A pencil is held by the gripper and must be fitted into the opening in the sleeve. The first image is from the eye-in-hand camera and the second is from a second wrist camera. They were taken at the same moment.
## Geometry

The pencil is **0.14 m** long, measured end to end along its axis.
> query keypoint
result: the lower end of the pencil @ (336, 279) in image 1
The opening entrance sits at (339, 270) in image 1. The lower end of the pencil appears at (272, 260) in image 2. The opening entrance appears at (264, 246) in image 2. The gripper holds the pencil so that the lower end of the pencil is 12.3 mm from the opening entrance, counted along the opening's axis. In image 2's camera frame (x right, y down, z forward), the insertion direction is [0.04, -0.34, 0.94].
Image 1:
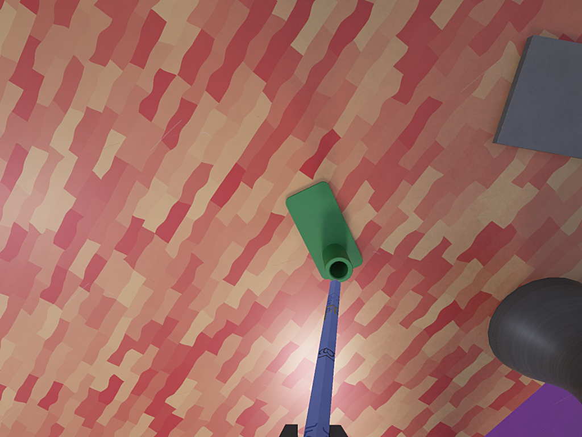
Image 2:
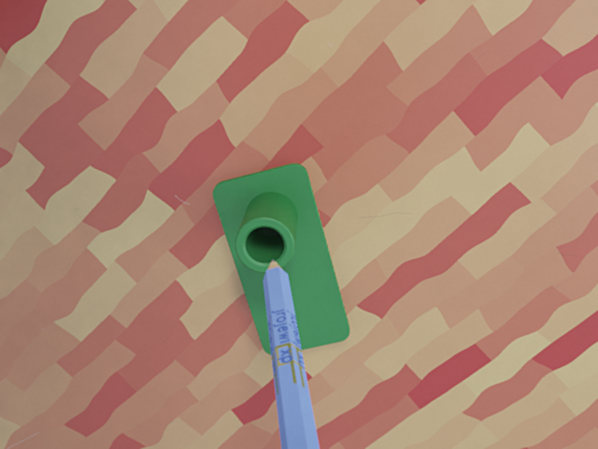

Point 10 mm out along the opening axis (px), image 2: (261, 258)
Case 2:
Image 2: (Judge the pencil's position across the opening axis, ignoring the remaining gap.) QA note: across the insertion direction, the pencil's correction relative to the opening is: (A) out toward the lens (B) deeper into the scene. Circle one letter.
B
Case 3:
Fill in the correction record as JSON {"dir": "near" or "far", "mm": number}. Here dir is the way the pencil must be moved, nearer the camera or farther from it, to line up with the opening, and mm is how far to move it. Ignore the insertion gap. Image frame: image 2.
{"dir": "far", "mm": 1.1}
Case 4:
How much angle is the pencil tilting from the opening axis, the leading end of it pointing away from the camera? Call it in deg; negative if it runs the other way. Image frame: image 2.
-5
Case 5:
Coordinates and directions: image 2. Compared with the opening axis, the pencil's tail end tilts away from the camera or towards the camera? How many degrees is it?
Away, 5°
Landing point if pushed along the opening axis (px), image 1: (334, 271)
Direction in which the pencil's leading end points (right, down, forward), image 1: [0.20, -0.16, 0.97]
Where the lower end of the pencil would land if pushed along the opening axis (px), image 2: (275, 245)
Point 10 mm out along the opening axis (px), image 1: (341, 276)
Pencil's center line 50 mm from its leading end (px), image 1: (331, 315)
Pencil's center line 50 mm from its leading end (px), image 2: (288, 366)
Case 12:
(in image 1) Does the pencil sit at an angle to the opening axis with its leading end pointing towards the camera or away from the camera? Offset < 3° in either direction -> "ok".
Away
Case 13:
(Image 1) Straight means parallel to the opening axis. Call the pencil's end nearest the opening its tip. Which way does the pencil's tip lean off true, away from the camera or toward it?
Away
